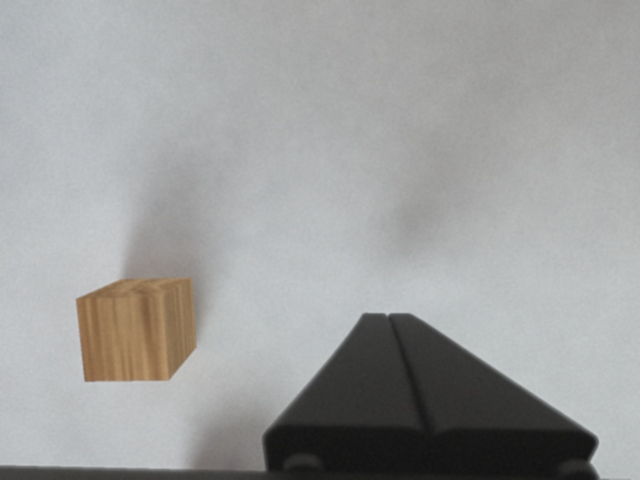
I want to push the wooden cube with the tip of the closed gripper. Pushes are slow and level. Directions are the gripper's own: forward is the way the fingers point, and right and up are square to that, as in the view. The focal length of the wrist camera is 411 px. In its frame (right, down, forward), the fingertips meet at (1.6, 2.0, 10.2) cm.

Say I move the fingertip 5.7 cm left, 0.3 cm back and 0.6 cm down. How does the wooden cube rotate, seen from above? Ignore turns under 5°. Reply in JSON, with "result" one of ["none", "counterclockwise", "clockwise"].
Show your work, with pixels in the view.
The push goes from (386, 322) to (161, 345).
In the view, it goes mostly left.
The center of mass is at (142, 325). Projected to the push's height, it's at (138, 328).
The push's line passes below the center of mass.
Pushing left, below the center of mass, turns it clockwise.
Answer: {"result": "clockwise"}

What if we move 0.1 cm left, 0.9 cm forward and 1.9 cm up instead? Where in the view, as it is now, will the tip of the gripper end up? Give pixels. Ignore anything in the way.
(383, 237)
